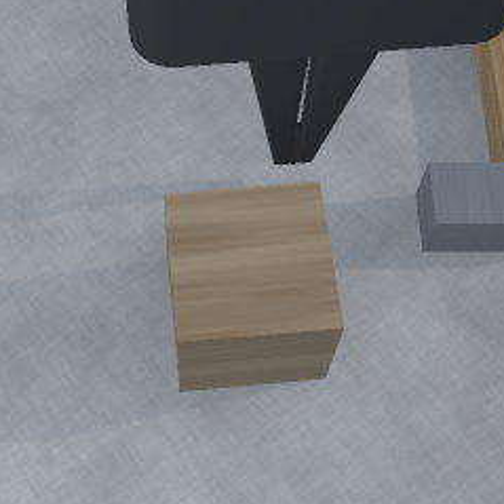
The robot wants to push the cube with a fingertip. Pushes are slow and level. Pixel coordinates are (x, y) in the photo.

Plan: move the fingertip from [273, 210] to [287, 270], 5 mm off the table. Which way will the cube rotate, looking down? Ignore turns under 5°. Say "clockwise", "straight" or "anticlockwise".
clockwise

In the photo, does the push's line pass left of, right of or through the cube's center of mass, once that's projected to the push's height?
Right of it

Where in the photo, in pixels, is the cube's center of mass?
[247, 289]
